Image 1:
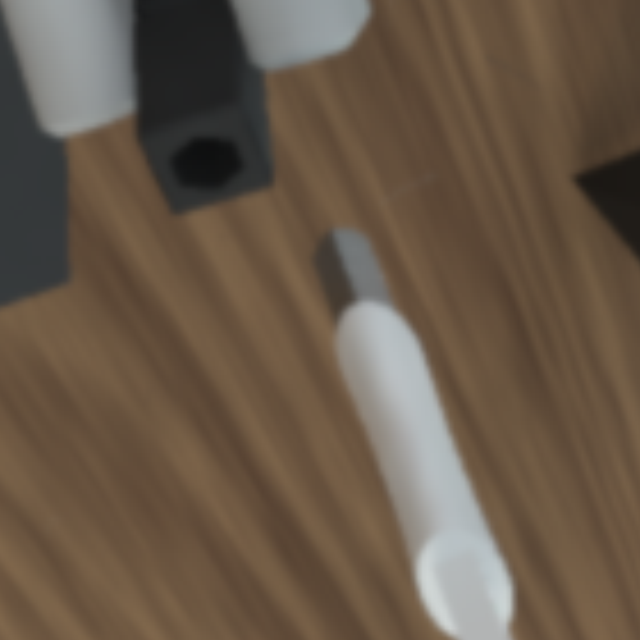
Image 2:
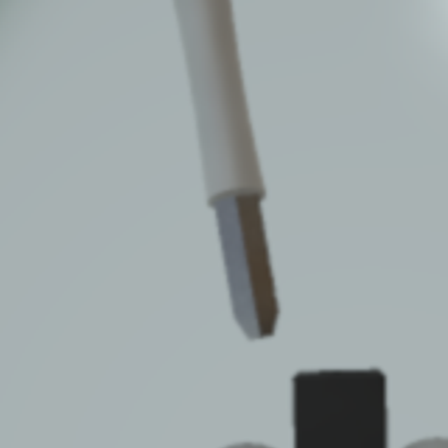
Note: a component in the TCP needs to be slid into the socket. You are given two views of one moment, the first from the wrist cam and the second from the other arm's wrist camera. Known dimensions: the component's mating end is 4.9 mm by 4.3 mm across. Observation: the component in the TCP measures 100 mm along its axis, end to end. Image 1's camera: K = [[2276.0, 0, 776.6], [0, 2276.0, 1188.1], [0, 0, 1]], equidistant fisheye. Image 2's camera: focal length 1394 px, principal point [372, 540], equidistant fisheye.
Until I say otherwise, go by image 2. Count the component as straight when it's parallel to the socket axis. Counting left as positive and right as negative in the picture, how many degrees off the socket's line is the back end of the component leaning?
8.4°
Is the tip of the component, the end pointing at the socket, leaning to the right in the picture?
Yes
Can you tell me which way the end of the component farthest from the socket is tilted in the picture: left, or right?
Left
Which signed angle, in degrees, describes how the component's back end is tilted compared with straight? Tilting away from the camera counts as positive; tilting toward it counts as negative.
+2.8°
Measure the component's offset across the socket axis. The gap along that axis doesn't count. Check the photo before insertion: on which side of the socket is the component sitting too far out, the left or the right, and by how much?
The left, 7 mm
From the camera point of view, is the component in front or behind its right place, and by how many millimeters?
Behind, 8 mm
